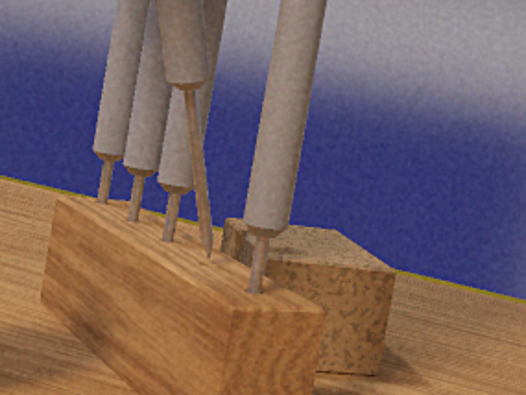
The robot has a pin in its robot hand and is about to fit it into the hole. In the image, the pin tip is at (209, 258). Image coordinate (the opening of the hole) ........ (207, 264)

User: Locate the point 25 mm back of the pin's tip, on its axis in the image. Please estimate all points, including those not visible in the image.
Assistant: (195, 141)
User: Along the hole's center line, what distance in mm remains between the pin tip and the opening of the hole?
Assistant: 1.3 mm
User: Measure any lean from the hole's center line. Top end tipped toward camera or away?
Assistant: toward
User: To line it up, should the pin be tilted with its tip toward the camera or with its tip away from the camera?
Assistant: Tilt it 12.9° with its tip toward the camera.
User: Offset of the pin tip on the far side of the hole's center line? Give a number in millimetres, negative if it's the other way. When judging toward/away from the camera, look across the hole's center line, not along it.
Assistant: -0.1
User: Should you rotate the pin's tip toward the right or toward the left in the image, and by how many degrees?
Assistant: Toward the left, 14.7°
